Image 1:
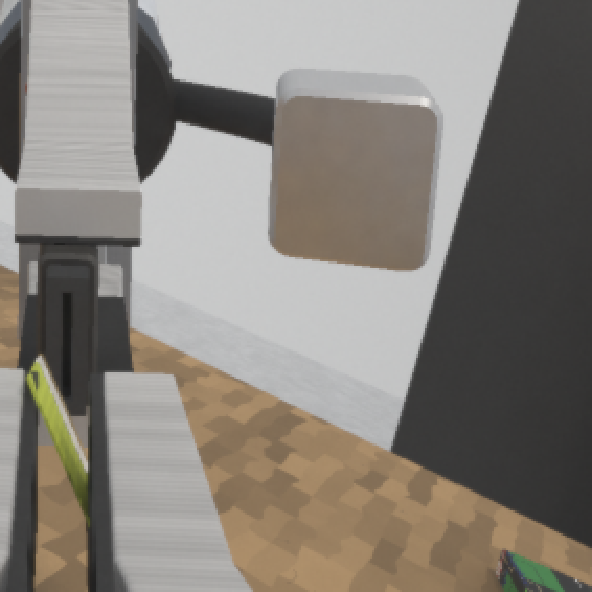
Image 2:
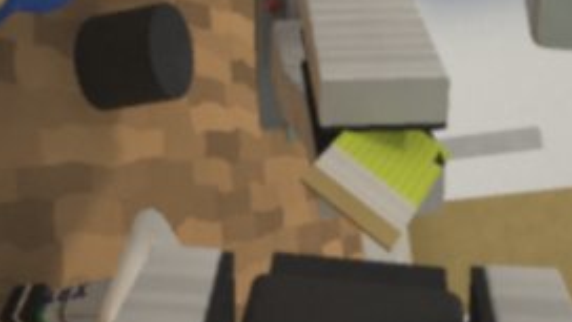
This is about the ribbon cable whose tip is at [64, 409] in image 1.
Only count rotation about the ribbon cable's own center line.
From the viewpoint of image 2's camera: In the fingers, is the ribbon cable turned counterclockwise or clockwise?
Clockwise
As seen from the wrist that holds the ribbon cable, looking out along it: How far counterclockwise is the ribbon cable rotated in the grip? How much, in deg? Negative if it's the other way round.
26.1
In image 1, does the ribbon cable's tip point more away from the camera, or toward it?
Away
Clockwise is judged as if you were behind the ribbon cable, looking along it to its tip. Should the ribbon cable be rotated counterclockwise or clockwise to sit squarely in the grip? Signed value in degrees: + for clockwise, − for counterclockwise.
26.1
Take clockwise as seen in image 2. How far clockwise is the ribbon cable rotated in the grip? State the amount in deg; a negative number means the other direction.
26.1
